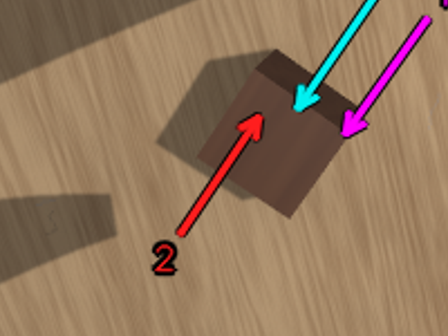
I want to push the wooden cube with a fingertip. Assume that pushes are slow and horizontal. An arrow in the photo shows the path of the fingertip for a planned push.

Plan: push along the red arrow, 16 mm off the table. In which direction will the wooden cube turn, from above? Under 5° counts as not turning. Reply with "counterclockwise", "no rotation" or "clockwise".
clockwise

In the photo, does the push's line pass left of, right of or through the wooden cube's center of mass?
Left of it

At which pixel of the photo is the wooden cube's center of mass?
(282, 131)

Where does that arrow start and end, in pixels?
From (181, 233) to (258, 117)
